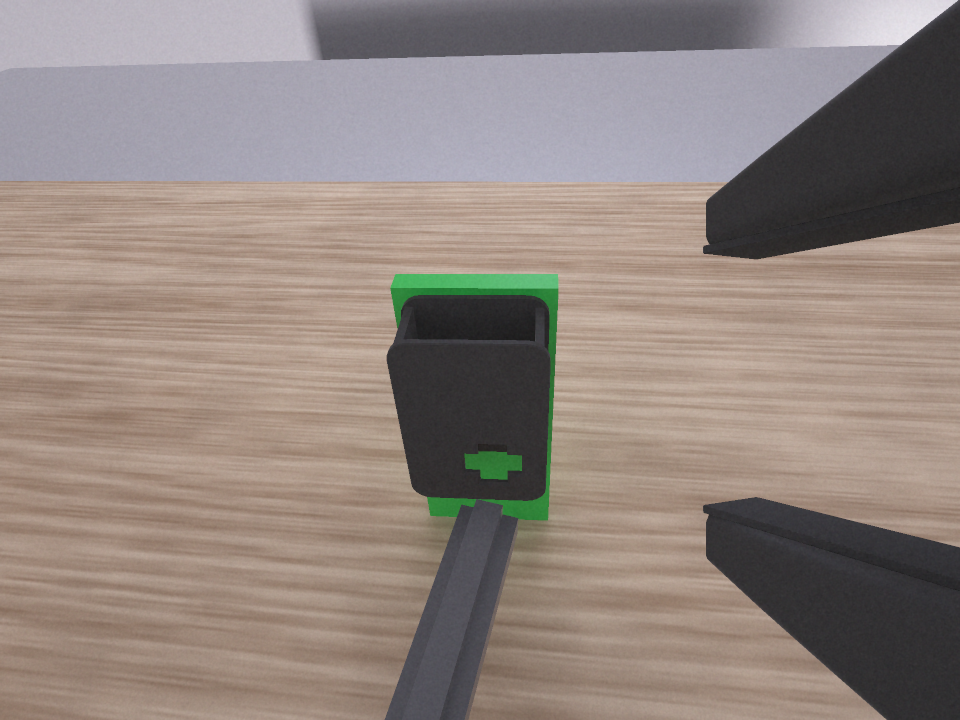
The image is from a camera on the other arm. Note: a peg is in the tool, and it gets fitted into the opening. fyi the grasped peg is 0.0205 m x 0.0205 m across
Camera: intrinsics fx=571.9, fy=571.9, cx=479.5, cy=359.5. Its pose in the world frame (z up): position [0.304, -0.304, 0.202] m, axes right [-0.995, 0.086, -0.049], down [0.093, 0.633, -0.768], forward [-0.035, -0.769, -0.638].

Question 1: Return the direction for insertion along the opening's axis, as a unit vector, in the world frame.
[-0.17, -0.99, 0.00]

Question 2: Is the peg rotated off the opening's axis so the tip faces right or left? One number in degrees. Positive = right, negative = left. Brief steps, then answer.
Tip at [489, 518]
50 mm back along its center line: [444, 664]
If it were straight, that would be at [477, 667]
The difference has a component of 33.7 px left
At about 3.46 px/mm, that's 33.7 / 3.46 = 9.7 mm
Its tail end leans asin(9.7 / 50) = 11° that way, so its tip points right
=> 11

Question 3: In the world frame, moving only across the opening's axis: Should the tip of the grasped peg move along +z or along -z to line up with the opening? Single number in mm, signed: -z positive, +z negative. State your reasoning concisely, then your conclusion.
Move right ≈ -0.3 mm, along [-0.98, 0.17, -0.09]
Move farther from the camera ≈ -3.2 mm, along [0.08, -0.01, -1.00]
z: -0.3 × -0.09 + -3.2 × -1.0 = 3.2 mm
=> -3.2

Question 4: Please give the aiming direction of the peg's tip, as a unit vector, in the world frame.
[-0.36, -0.93, 0.04]

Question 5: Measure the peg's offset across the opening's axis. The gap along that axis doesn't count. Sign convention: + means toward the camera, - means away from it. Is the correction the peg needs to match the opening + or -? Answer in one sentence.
The correction is +.

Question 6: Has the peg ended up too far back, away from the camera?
Yes

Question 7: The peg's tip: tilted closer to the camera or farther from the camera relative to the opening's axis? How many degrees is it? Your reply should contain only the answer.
3° closer

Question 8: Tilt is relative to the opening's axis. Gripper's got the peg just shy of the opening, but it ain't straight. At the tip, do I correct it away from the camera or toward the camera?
Away
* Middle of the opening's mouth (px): [493, 465]
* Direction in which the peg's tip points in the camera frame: [0.27, -0.66, 0.70]
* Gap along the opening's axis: 21.3 mm
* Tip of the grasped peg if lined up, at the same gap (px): [489, 513]
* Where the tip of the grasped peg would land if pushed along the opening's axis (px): [493, 471]
